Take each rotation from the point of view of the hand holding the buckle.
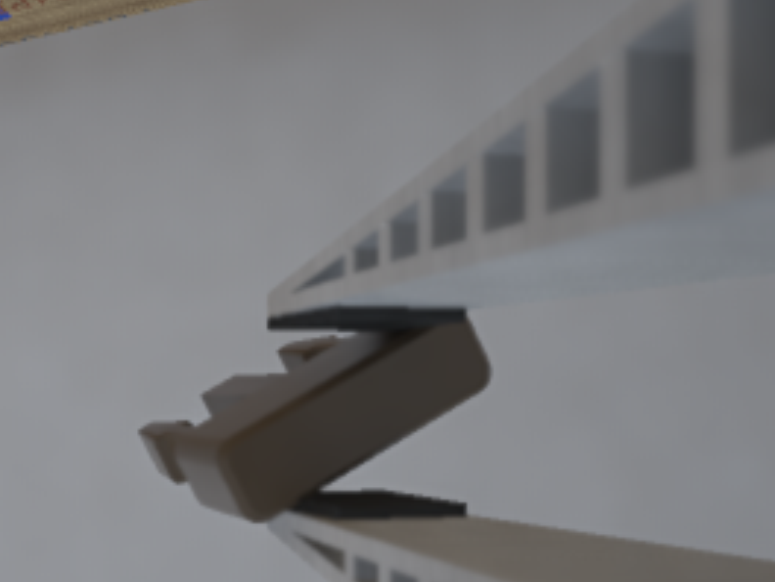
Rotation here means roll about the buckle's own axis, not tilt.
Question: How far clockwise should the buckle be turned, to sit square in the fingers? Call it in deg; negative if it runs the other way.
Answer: 29
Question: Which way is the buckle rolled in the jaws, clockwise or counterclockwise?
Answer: counterclockwise
